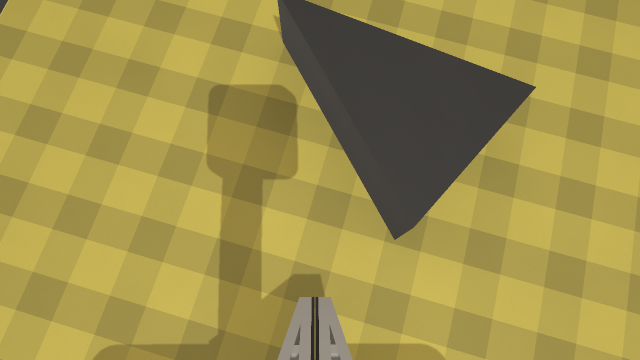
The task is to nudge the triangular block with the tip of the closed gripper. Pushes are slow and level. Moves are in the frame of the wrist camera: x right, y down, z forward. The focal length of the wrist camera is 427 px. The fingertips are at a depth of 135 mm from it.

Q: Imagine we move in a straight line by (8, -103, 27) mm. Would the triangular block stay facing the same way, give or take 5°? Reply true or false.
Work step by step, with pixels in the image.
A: The push goes from (315, 319) to (335, 26).
In the image, it goes mostly up.
The center of mass is at (396, 115).
The push's line passes left of the center of mass.
Pushing up, left of the center of mass, turns it clockwise.
Answer: false
